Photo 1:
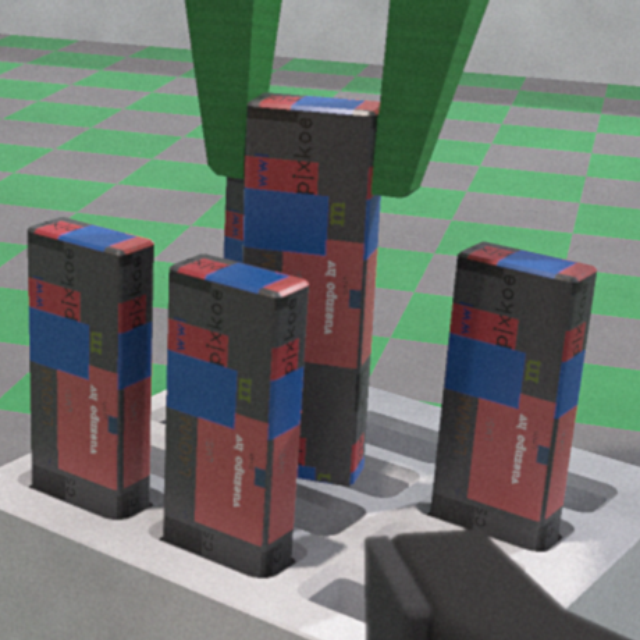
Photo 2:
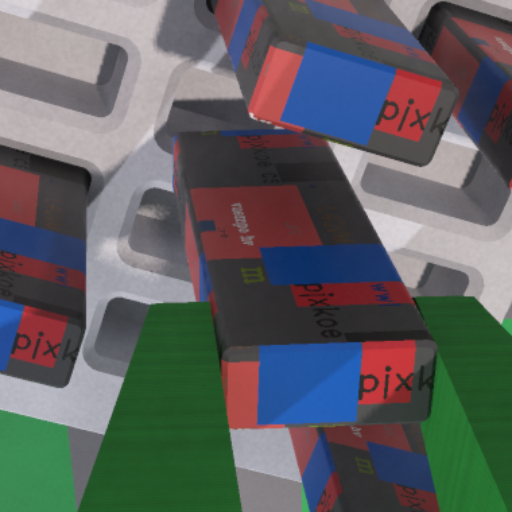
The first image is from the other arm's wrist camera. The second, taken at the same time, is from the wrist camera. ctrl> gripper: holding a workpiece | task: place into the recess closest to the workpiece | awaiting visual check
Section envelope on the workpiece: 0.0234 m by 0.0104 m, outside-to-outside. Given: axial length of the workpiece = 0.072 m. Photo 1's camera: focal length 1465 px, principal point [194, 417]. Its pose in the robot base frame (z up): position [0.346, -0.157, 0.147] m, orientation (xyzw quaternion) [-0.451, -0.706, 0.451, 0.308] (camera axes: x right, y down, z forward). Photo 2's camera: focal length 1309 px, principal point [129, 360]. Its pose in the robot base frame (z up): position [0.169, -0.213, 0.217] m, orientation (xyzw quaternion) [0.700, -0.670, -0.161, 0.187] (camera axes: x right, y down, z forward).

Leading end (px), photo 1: [300, 468]
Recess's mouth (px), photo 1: [289, 502]
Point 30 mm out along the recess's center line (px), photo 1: [298, 359]
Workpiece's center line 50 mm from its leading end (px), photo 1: [311, 220]
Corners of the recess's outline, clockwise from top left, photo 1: [220, 493], [255, 473], [360, 510], [326, 533]
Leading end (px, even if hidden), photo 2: [247, 160]
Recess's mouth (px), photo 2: [248, 125]
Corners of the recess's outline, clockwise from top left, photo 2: [185, 68], [335, 111], [308, 180], [162, 139]
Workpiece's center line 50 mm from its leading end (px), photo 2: [297, 300]
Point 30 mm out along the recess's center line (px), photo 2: [271, 194]
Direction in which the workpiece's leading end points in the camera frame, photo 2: [-0.05, -0.48, 0.88]
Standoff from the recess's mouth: 5.8 mm
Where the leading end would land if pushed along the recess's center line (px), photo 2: [243, 148]
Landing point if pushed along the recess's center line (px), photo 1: [298, 495]

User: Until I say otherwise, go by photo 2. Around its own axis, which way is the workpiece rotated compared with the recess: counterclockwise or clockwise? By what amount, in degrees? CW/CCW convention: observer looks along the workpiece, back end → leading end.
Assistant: Counterclockwise, 18°

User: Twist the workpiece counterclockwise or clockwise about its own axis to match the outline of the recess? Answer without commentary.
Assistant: Clockwise

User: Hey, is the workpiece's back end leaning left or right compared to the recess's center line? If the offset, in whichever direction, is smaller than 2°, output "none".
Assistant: none

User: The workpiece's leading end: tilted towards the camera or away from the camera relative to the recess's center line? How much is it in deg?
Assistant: 0°

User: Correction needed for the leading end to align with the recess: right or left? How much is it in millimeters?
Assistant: Right, 1.9 mm

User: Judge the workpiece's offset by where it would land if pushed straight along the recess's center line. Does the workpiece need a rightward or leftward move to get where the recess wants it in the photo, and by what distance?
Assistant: Rightward, 1.9 mm

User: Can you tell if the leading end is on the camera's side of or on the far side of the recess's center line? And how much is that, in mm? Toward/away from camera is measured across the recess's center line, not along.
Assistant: Far side, 3.3 mm
